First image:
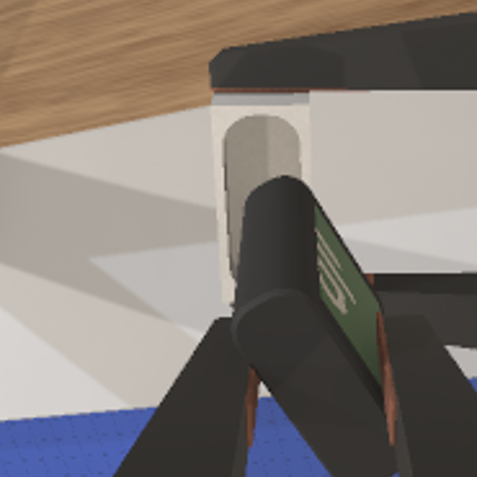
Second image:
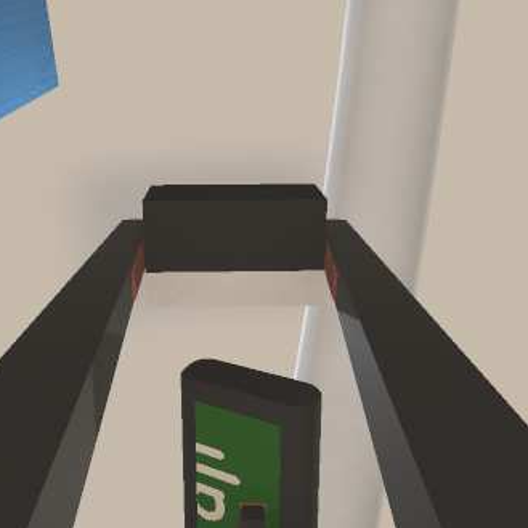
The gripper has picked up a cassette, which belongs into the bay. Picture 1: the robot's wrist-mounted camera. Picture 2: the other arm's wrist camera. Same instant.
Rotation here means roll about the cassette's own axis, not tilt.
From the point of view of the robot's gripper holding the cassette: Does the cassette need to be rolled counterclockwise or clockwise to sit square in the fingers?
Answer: clockwise

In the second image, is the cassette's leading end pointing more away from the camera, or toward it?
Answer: toward
